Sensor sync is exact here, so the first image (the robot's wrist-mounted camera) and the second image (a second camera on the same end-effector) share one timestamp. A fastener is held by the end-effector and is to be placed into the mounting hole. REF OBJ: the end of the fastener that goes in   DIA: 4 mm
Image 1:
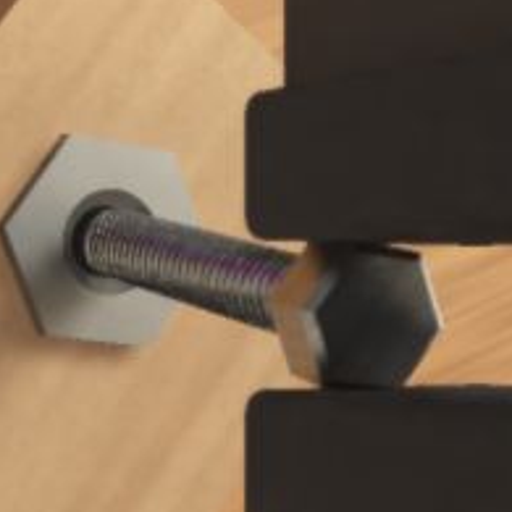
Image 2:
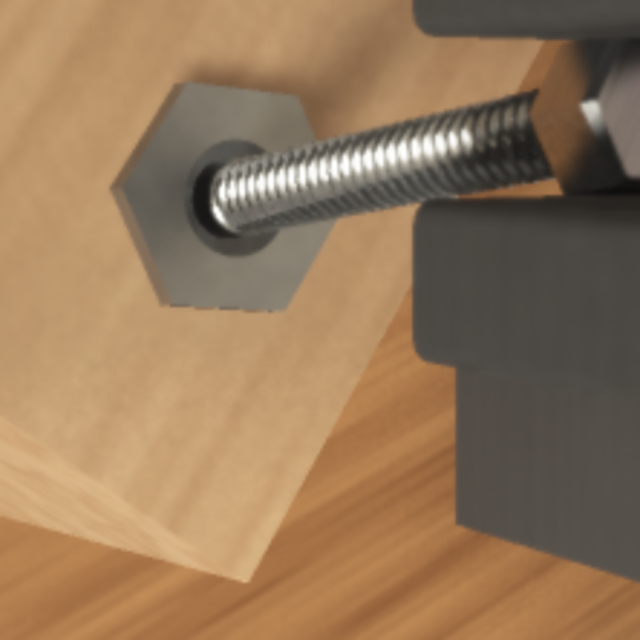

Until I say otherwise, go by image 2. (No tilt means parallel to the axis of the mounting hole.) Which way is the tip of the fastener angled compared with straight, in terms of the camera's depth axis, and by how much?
Toward the camera, 4°

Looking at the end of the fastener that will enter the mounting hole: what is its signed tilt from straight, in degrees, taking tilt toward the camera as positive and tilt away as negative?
4°

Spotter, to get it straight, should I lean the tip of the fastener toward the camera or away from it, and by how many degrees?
Away from the camera, 4°

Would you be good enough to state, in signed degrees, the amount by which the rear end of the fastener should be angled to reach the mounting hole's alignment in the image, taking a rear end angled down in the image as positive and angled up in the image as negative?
+5°

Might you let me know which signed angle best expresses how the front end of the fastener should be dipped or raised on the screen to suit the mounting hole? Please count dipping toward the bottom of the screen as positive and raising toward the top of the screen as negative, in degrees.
-5°

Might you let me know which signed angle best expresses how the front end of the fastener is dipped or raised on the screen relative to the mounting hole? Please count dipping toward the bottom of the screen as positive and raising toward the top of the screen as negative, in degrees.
+5°
